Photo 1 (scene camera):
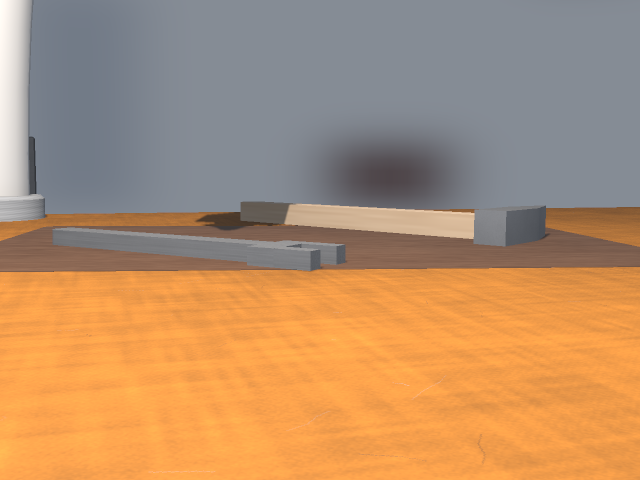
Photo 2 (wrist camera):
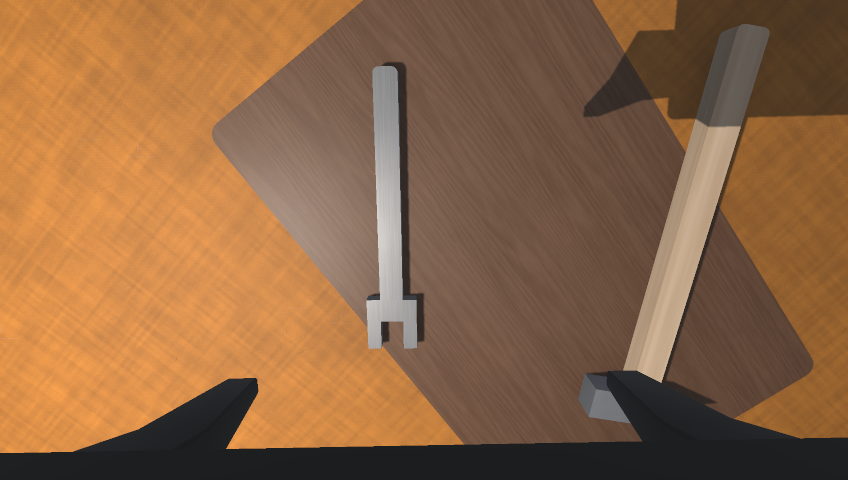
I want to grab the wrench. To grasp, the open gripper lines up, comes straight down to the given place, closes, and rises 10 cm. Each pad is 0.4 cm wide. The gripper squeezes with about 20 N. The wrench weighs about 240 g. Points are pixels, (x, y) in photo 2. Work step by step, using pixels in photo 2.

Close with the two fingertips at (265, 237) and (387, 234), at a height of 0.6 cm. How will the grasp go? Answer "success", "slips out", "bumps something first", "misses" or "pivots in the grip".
Way in: a finger hits the wrench at (387, 233).
Answer: bumps something first
